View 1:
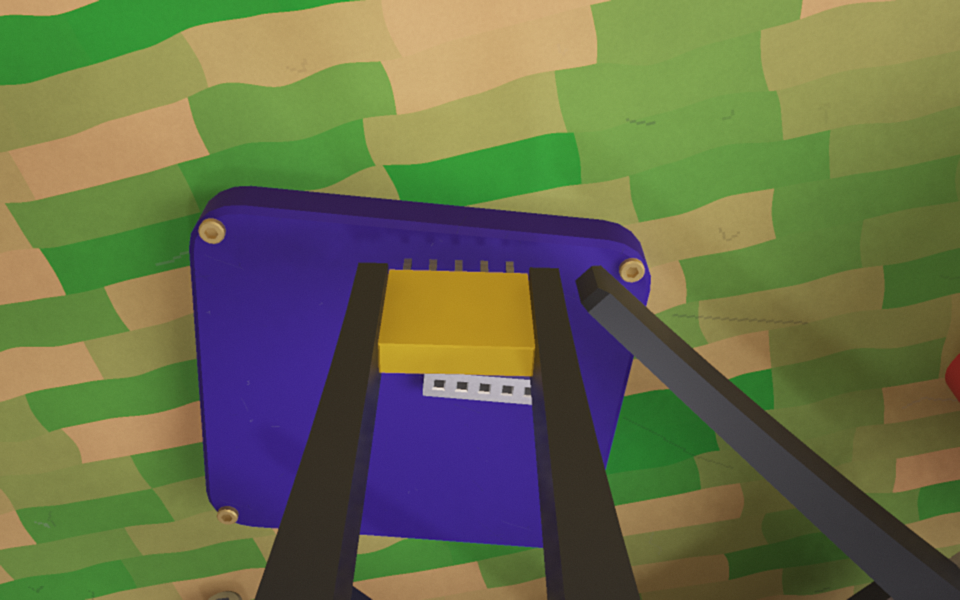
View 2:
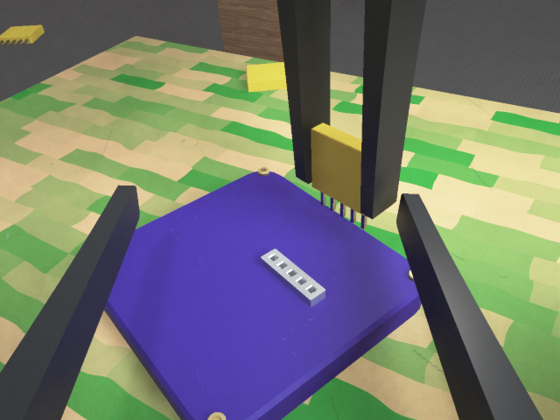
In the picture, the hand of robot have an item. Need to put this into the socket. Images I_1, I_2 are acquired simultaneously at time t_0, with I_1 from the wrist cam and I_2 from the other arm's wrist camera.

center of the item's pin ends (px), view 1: [458, 263]
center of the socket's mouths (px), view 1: [484, 388]
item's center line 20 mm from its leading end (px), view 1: [457, 317]
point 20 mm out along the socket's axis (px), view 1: [485, 449]
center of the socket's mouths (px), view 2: [291, 272]
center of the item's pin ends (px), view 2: [342, 215]
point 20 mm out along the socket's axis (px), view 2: [288, 228]
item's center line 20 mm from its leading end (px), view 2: [344, 171]
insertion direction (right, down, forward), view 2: [0.06, 0.78, 0.62]
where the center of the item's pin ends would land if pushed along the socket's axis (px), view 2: [342, 219]
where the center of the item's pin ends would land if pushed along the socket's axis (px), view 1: [458, 259]
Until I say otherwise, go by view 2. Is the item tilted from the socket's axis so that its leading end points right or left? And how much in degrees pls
1 degree left
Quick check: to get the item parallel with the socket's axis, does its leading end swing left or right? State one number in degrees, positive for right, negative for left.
1
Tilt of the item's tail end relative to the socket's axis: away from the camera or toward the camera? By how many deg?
1 degree away
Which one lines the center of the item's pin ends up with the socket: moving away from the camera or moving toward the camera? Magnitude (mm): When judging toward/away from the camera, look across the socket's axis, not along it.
28.0 mm toward
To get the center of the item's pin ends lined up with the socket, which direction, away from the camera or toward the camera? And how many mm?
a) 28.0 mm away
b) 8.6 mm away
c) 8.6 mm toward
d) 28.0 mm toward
d
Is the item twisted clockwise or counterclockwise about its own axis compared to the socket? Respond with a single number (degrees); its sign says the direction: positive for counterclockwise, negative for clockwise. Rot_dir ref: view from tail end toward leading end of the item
4
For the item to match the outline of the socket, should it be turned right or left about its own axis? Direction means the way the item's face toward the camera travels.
left
